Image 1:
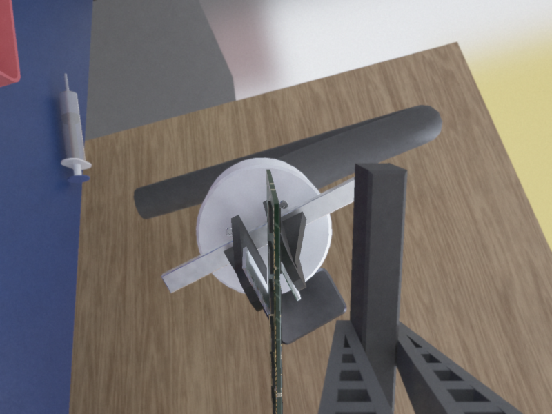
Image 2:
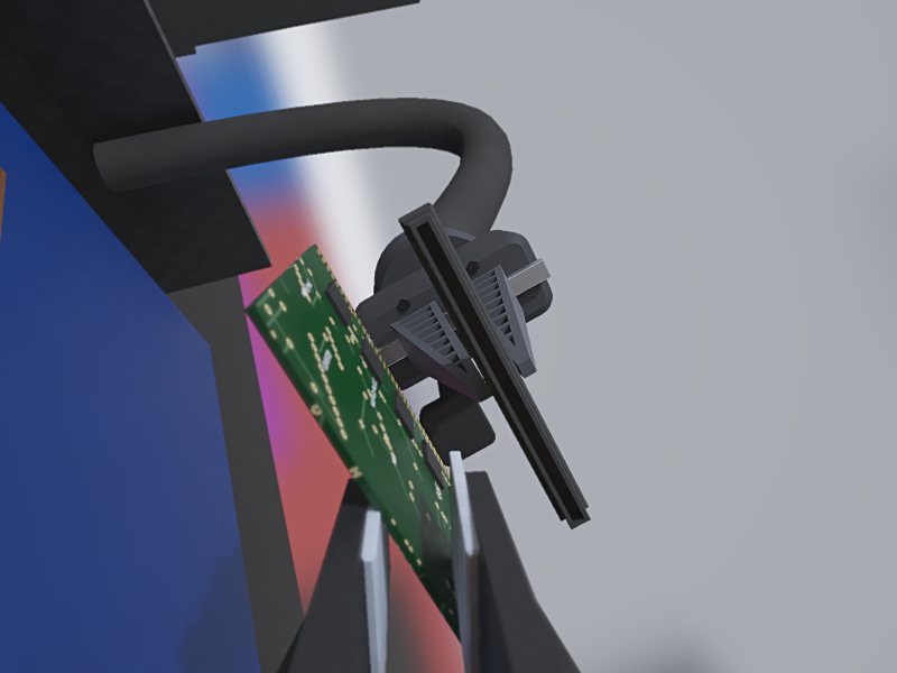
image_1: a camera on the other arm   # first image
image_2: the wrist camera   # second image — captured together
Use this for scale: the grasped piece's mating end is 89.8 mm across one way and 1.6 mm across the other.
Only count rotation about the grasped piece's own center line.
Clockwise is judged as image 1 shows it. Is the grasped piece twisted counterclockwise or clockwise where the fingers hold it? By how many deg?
26° clockwise
